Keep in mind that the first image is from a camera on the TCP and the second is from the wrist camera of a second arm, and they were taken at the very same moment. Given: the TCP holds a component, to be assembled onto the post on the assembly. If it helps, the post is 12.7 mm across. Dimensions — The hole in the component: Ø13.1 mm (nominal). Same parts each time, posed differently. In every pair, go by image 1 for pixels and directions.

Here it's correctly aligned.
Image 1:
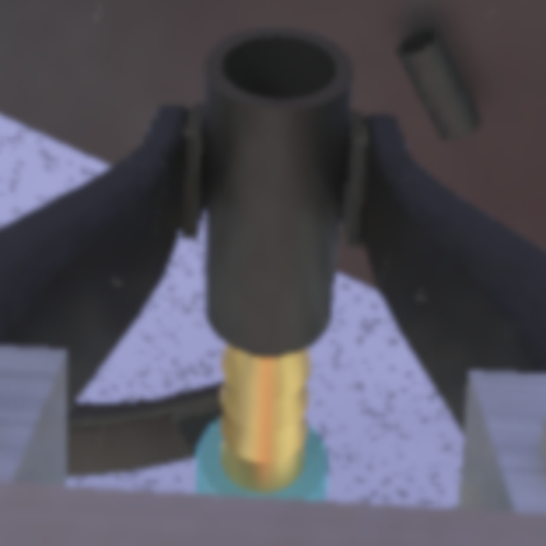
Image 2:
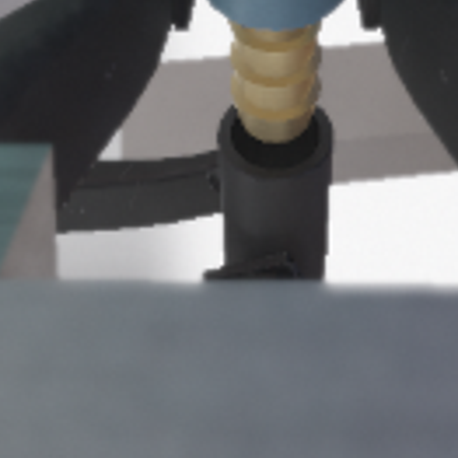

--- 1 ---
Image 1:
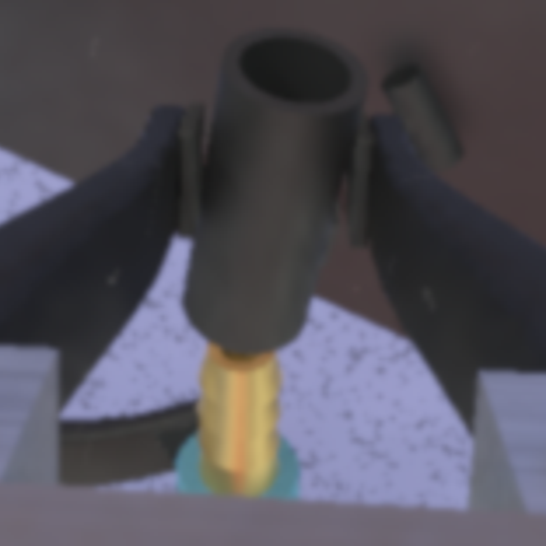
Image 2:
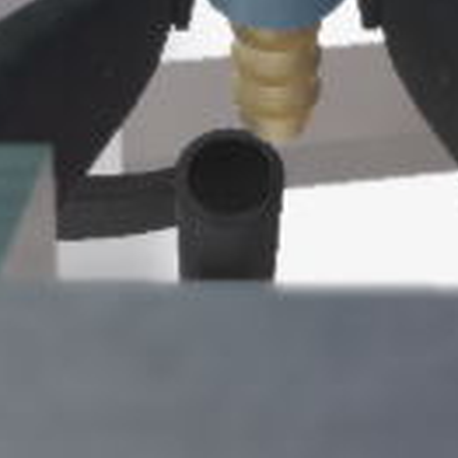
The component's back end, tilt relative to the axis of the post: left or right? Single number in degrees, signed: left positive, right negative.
-8
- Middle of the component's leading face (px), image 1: (244, 307)
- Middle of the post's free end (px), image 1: (241, 346)
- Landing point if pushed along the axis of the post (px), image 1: (242, 383)
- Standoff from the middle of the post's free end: 14.6 mm

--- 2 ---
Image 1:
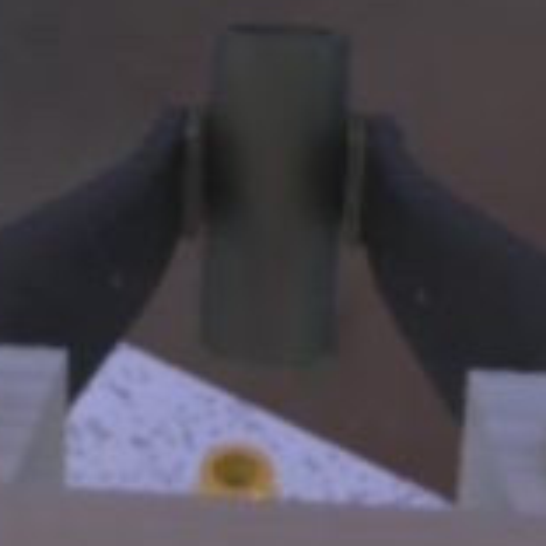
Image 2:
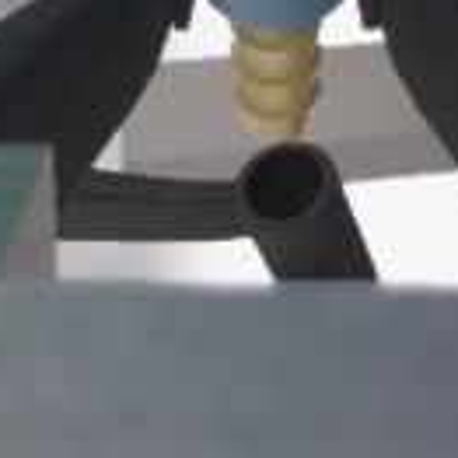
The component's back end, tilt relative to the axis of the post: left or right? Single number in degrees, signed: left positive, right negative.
-1
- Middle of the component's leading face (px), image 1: (266, 341)
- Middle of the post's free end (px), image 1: (236, 469)
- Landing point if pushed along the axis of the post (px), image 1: (261, 463)
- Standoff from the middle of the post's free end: 20.3 mm
